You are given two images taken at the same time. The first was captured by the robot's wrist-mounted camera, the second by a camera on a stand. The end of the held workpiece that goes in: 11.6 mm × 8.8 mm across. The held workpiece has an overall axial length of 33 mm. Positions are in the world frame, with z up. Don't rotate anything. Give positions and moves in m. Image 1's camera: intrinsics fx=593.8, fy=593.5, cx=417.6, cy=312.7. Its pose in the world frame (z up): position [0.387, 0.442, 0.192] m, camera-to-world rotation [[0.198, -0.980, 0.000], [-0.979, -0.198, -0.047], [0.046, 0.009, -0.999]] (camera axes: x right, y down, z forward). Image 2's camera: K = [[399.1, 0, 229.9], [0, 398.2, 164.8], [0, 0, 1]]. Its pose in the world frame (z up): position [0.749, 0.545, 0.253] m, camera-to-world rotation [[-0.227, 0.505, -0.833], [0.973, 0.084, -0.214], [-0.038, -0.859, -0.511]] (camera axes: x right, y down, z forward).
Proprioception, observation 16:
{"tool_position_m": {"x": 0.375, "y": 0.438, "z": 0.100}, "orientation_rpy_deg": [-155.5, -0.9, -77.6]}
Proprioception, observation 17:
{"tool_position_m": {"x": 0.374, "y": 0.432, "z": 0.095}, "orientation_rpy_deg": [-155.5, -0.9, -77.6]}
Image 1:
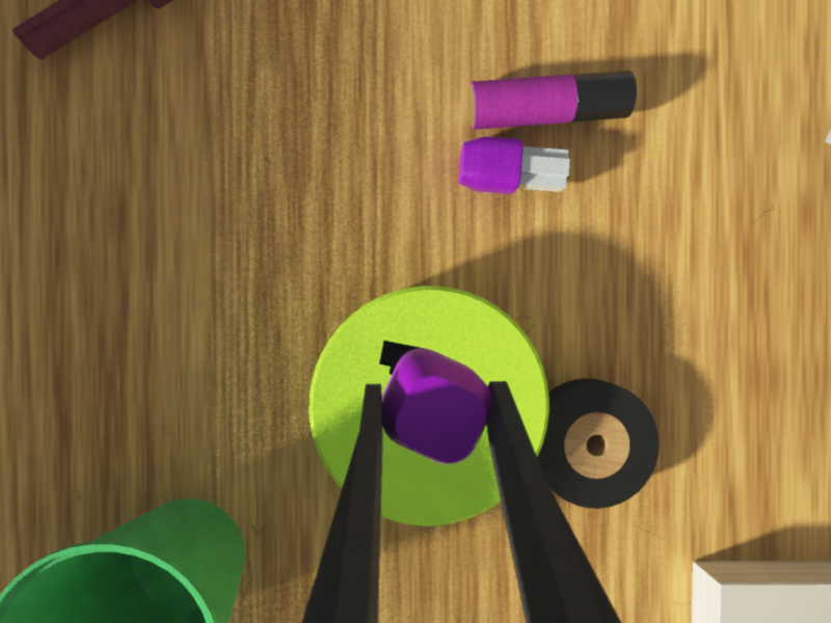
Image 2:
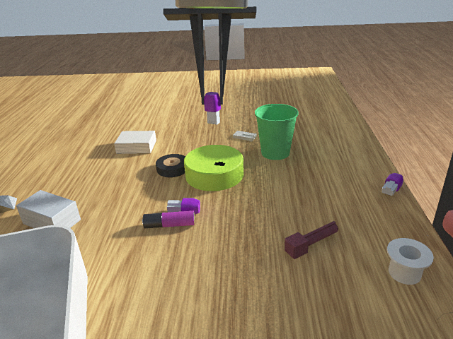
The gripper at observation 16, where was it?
{"x": 0.375, "y": 0.438, "z": 0.100}
